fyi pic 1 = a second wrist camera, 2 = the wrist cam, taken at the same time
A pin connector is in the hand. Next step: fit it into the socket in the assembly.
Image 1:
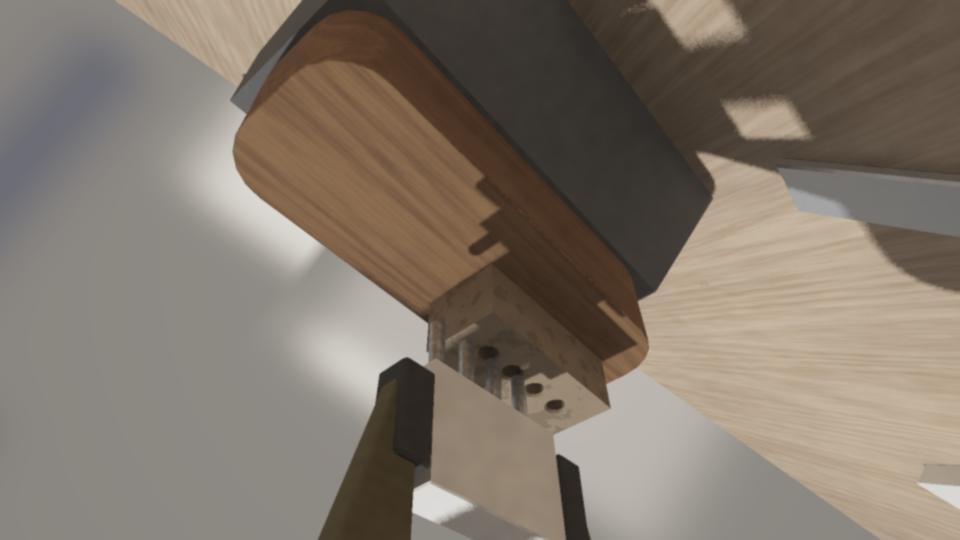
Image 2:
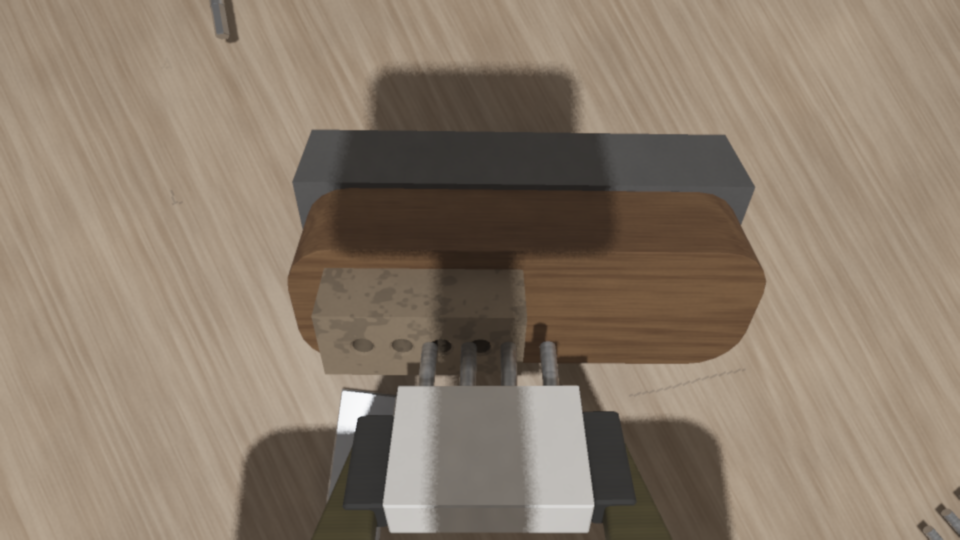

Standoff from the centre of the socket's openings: 0.4 mm
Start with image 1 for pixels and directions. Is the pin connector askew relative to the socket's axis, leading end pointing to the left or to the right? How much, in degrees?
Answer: 1 deg left
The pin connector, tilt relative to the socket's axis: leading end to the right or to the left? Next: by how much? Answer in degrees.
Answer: 1 deg left
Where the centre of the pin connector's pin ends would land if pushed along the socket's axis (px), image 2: (488, 345)
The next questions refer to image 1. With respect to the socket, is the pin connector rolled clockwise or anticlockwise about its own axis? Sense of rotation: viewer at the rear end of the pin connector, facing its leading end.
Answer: Anticlockwise
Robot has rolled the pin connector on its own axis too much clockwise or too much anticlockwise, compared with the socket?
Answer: anticlockwise
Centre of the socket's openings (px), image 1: (523, 381)
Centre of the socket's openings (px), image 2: (421, 347)
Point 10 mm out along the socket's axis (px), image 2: (418, 387)
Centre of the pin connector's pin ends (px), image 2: (488, 346)
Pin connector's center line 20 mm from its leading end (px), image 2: (488, 431)
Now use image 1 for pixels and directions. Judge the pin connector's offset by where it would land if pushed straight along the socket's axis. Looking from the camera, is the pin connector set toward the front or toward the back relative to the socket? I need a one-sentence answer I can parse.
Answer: It is set toward the front.
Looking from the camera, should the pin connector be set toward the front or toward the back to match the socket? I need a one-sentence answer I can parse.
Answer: It should be set toward the back.
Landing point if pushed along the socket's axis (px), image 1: (479, 352)
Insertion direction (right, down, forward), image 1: [-0.01, -0.67, 0.74]
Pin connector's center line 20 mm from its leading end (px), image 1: (481, 439)
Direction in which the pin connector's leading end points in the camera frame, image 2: [0.01, -0.67, 0.74]
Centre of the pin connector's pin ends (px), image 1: (479, 353)
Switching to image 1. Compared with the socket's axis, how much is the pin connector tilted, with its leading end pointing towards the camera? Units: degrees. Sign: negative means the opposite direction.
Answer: +1
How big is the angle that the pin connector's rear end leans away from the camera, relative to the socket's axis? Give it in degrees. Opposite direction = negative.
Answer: +1
